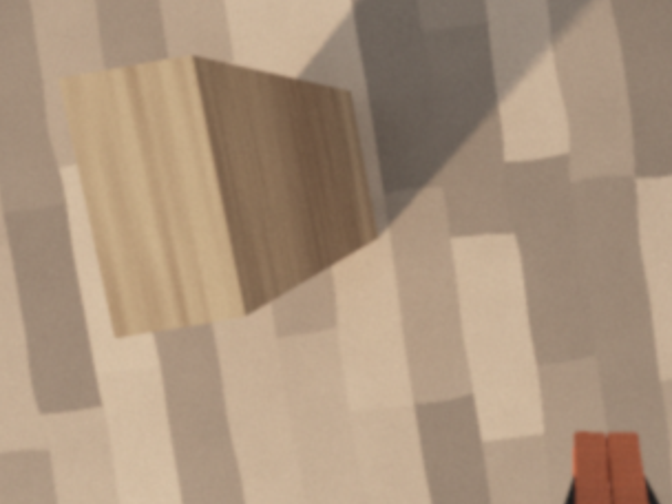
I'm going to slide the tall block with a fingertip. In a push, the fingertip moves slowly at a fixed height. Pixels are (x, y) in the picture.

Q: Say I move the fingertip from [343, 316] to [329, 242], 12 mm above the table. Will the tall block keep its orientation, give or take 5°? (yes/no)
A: yes
